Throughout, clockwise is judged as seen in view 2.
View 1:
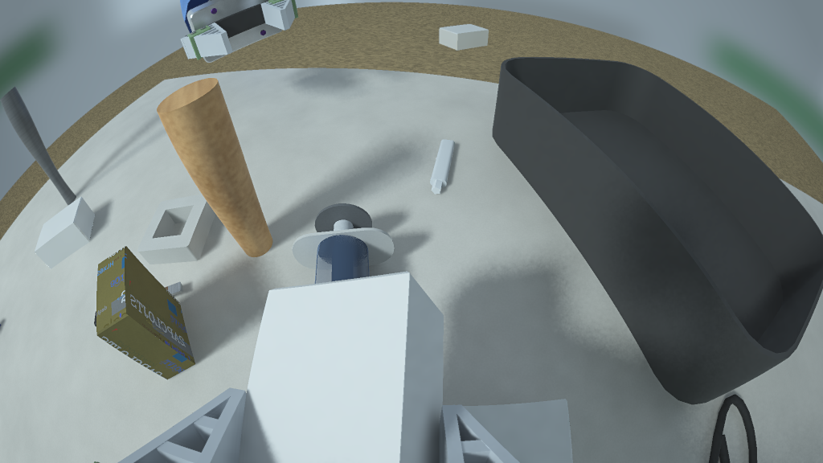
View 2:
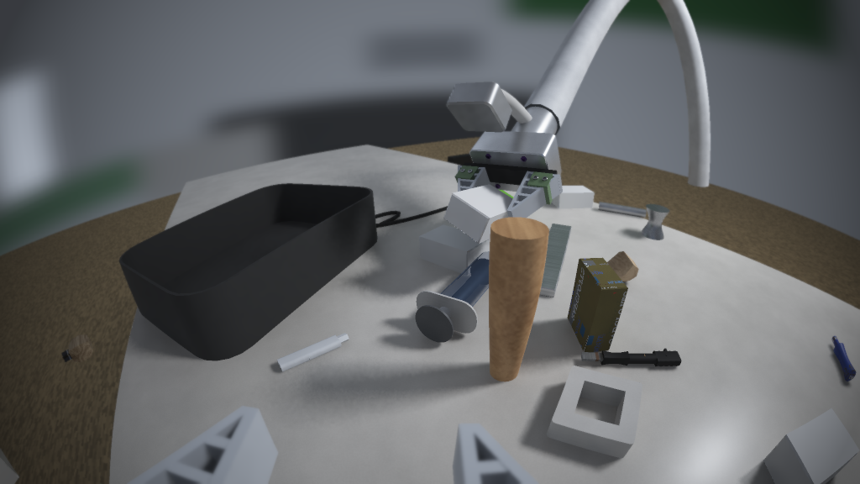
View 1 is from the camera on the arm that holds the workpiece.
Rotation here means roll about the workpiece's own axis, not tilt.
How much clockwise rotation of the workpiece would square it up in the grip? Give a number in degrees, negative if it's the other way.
-22.8
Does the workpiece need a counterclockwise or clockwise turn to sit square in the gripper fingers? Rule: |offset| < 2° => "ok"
Counterclockwise
